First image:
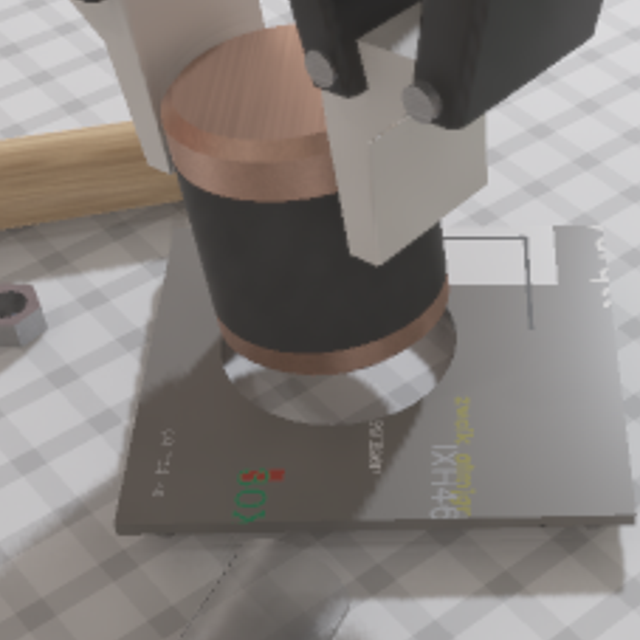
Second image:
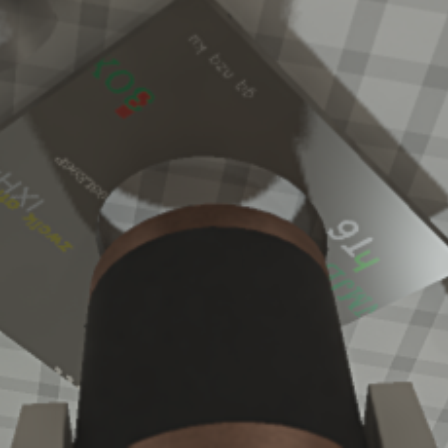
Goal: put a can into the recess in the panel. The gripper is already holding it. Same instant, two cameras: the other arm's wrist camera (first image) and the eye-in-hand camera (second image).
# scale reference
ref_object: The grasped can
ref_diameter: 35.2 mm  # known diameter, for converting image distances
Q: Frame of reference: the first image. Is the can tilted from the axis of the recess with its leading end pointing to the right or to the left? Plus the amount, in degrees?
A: Right, 4°
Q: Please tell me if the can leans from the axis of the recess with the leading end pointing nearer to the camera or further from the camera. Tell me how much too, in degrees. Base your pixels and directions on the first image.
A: Nearer, 5°
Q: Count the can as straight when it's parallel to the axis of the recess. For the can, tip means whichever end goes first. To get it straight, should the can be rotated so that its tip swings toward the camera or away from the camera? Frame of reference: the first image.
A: Away from the camera
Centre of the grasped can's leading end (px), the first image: (336, 308)
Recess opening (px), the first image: (339, 339)
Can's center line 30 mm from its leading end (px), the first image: (301, 138)
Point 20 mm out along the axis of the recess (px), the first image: (329, 239)
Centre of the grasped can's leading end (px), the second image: (209, 279)
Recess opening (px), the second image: (210, 245)
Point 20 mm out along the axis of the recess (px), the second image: (200, 367)
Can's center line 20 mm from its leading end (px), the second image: (217, 415)
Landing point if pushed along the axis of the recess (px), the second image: (212, 246)
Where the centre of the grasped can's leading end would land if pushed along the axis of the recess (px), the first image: (339, 338)
